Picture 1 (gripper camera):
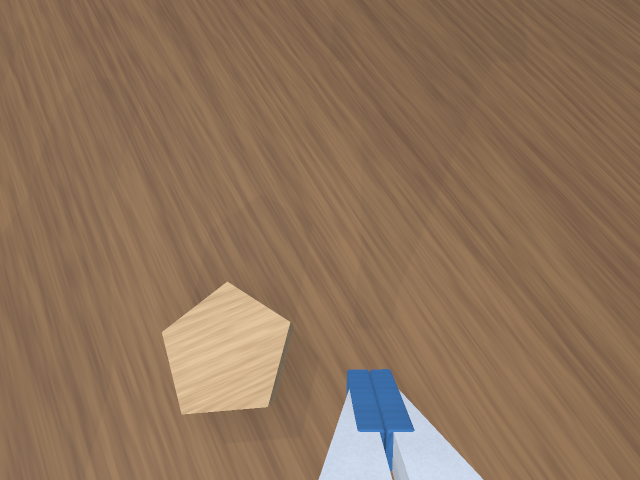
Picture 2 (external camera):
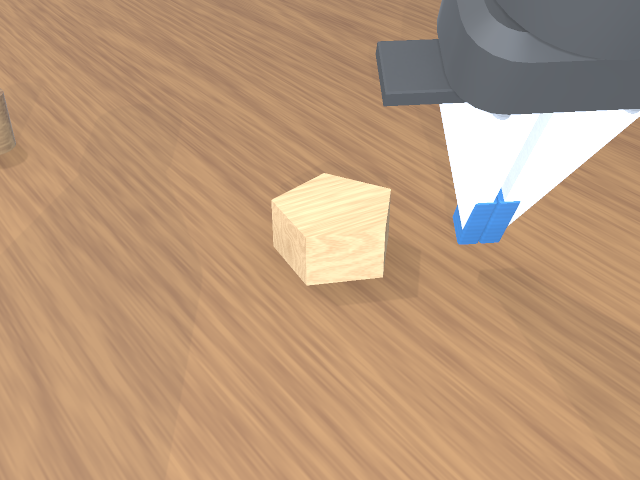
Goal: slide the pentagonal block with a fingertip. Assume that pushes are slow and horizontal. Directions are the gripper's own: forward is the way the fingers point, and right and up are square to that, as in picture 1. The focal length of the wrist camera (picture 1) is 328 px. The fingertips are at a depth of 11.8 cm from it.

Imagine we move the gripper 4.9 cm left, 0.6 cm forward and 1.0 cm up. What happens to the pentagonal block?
It slides along with almost no turn.
